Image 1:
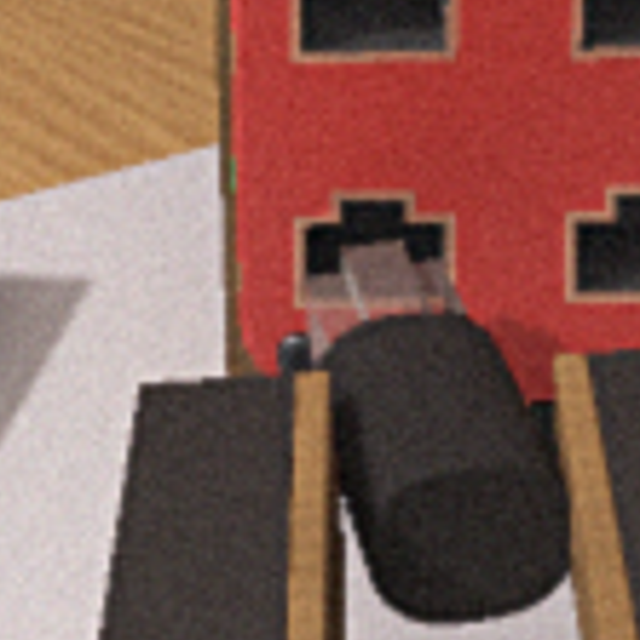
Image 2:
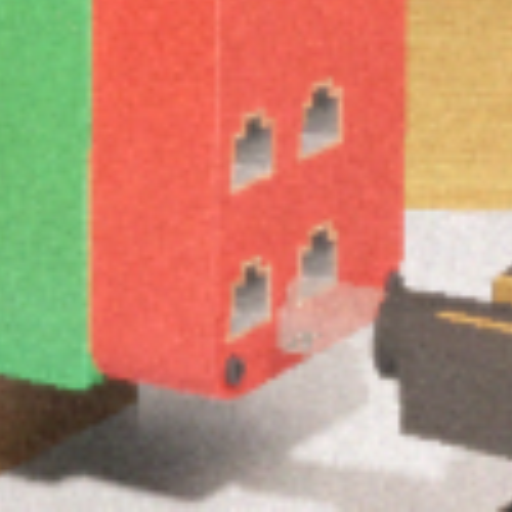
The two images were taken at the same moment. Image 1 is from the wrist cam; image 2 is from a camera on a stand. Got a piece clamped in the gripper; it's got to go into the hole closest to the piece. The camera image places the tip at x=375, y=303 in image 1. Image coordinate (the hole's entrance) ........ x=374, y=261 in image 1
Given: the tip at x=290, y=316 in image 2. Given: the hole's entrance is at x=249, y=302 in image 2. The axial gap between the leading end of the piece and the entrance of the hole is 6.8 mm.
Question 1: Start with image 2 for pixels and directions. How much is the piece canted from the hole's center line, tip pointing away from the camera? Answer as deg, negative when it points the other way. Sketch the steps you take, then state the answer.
Tip at x=290, y=316
10 mm back along its center line: x=354, y=326
If it were straight, that would be at x=351, y=328
The difference has a component of 3.3 px away from the camera
At about 2.78 px/mm, that's 3.3 / 2.78 = 1.2 mm
Its tail end leans asin(1.2 / 10) = 7° that way, so its tip points toward the camera
Answer: -7
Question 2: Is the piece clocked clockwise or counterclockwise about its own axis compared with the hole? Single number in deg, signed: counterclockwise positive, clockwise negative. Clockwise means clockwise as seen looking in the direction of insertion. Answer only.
4
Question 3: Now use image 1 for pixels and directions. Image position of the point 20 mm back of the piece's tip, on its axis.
x=419, y=410
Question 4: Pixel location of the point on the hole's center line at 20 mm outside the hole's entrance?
x=384, y=363
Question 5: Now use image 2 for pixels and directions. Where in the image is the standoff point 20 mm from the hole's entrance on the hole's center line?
x=371, y=327
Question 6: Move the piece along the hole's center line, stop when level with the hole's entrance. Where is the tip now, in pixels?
x=249, y=308
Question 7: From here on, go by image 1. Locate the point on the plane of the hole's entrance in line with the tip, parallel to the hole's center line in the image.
x=372, y=270
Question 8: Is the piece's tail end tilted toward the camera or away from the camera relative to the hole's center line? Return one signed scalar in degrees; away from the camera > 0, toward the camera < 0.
1
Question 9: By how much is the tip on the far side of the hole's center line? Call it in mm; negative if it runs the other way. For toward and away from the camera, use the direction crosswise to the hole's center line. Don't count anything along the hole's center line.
0.8
